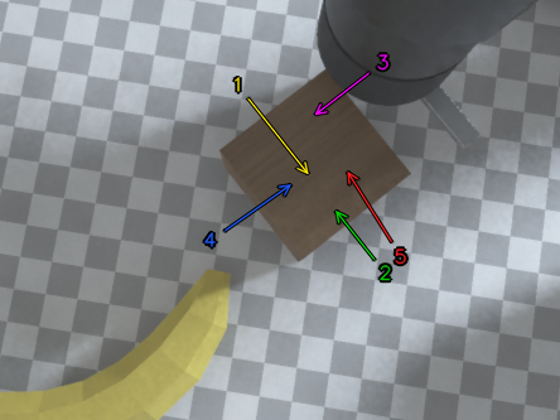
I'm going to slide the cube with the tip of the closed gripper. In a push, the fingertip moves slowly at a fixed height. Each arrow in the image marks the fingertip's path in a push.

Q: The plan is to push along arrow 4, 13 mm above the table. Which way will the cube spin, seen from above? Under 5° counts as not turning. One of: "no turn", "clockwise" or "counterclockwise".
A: no turn
